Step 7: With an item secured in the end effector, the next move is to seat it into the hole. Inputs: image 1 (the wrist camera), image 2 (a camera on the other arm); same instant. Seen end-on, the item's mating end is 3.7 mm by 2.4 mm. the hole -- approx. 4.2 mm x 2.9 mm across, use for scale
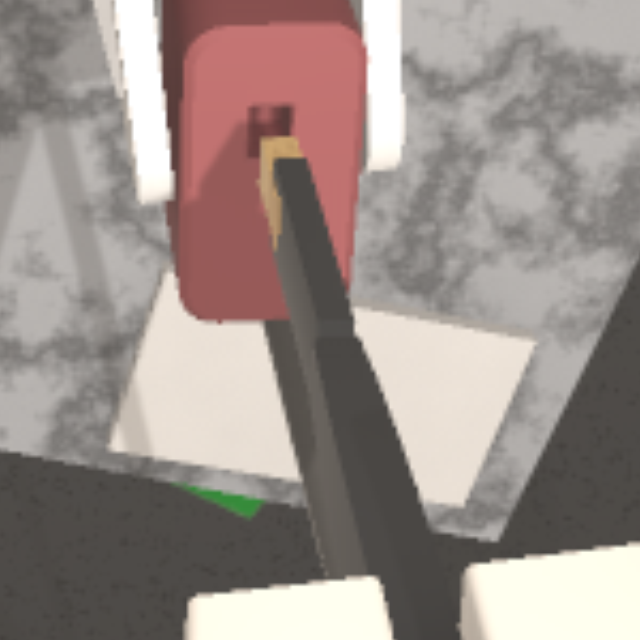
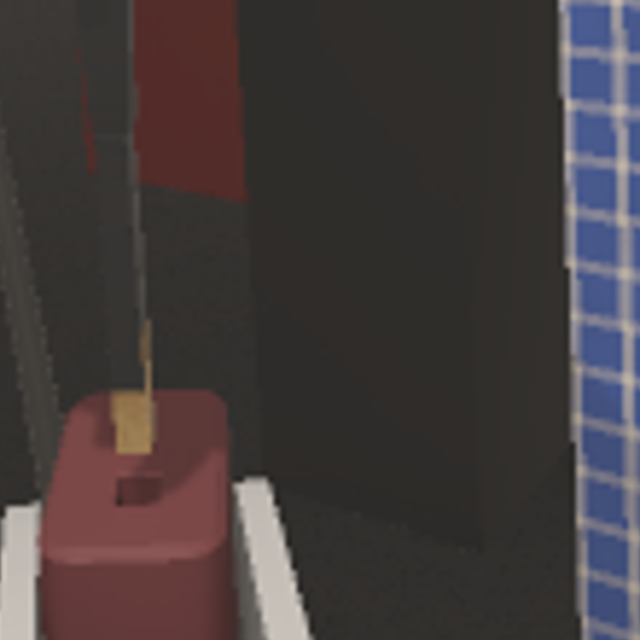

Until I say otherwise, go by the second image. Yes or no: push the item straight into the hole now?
Yes. It's lined up and straight, so slide it straight in.
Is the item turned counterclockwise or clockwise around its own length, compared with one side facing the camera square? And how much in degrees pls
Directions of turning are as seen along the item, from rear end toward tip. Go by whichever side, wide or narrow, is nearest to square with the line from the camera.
Unclear from this view: probably between 49.0 degrees clockwise and 3.0 degrees counterclockwise. I'd look again from closer, or from another side.
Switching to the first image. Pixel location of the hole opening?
[270, 133]
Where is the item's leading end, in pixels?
[277, 159]
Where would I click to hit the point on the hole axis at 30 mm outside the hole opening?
[341, 411]
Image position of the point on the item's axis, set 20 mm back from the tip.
[326, 339]
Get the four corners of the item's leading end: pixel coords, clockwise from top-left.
[260, 137], [296, 135], [293, 181], [258, 182]
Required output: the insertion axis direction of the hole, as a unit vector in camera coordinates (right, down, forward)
[-0.15, -0.60, 0.79]
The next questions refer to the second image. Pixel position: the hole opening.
[139, 488]
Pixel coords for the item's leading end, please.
[136, 442]
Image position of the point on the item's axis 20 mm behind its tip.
[116, 161]
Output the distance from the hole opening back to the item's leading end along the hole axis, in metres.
0.0033
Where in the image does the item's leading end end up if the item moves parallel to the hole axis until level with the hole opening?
[139, 488]
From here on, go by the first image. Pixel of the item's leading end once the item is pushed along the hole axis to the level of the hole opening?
[270, 133]
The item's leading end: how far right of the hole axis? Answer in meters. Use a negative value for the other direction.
0.0000
